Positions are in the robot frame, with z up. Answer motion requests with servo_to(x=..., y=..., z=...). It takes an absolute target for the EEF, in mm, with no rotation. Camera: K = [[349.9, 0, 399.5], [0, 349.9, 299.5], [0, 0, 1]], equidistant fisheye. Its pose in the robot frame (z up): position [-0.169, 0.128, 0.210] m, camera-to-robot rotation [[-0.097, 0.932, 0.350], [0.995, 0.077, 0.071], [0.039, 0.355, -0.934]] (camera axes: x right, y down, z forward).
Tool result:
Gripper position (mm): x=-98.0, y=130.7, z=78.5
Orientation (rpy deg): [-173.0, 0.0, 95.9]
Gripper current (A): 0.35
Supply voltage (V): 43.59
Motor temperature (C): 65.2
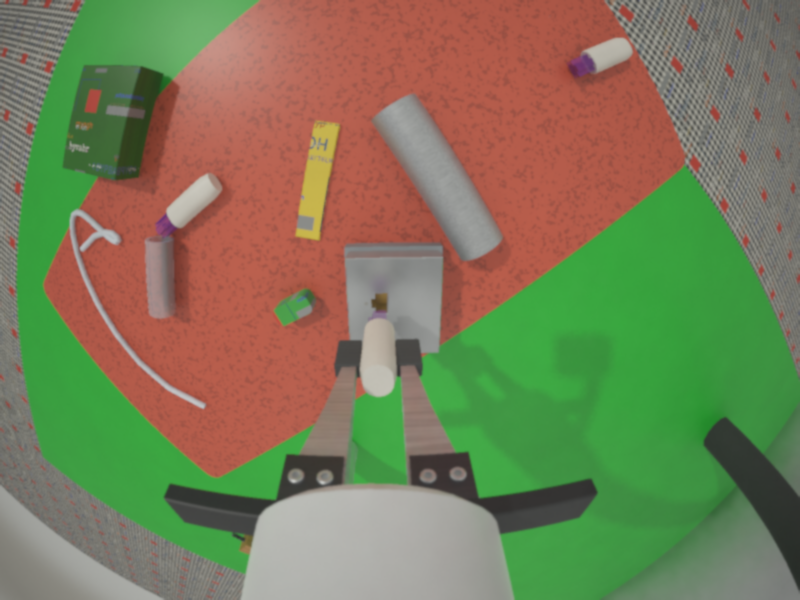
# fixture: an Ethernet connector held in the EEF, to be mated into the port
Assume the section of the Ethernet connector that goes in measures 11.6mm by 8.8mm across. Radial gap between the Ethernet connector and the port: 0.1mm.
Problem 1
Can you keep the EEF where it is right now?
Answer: servo_to(x=-98.0, y=130.7, z=78.5)
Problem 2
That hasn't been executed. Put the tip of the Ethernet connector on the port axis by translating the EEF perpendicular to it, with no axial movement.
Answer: servo_to(x=-99.8, y=131.0, z=78.5)
